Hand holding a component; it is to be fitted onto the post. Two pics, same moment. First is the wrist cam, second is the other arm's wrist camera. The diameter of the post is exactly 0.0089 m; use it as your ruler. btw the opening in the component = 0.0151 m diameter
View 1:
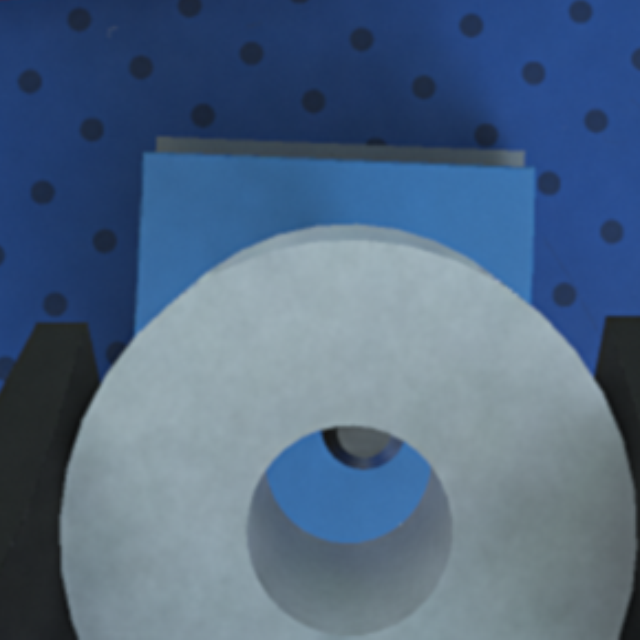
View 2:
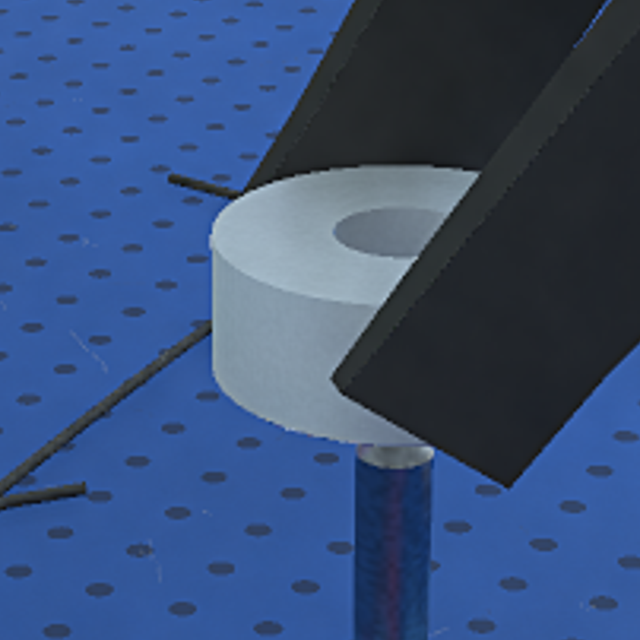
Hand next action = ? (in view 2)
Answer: It's lined up and straight, so slide it straight on.
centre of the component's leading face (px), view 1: [348, 457]
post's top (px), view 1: [364, 430]
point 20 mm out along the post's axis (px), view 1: [369, 503]
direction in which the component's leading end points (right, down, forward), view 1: [-0.01, 0.05, 1.00]
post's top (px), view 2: [395, 437]
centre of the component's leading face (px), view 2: [398, 366]
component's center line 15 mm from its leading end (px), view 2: [401, 244]
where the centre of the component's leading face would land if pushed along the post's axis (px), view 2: [396, 443]
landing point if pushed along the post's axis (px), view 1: [347, 427]
